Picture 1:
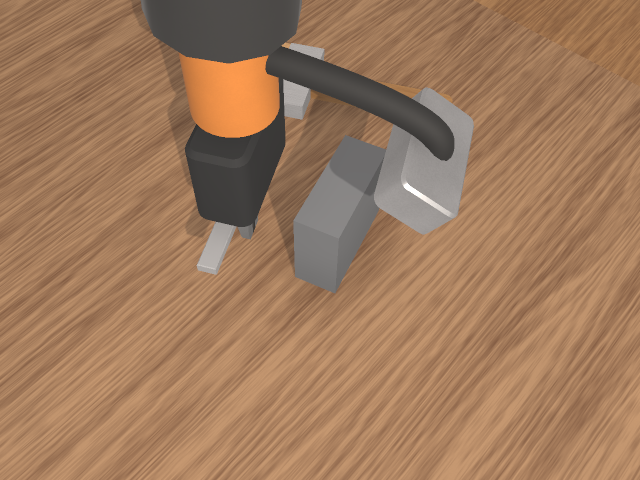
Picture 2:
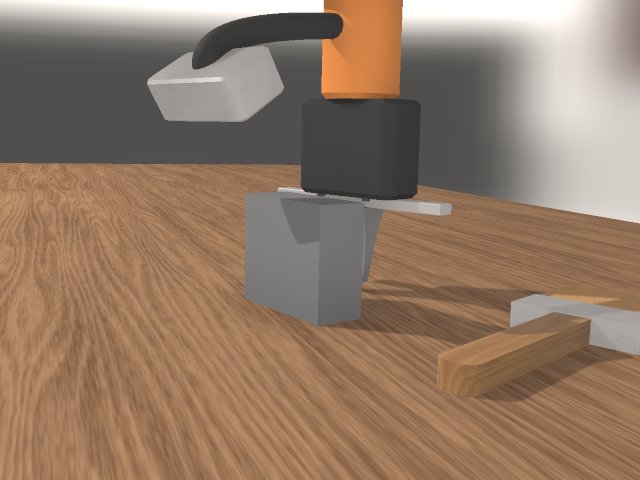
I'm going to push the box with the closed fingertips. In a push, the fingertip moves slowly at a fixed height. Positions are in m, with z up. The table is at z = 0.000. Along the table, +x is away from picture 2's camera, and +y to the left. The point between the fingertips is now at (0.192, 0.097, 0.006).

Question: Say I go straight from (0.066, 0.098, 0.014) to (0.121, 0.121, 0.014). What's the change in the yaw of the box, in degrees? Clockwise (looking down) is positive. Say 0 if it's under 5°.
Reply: 0
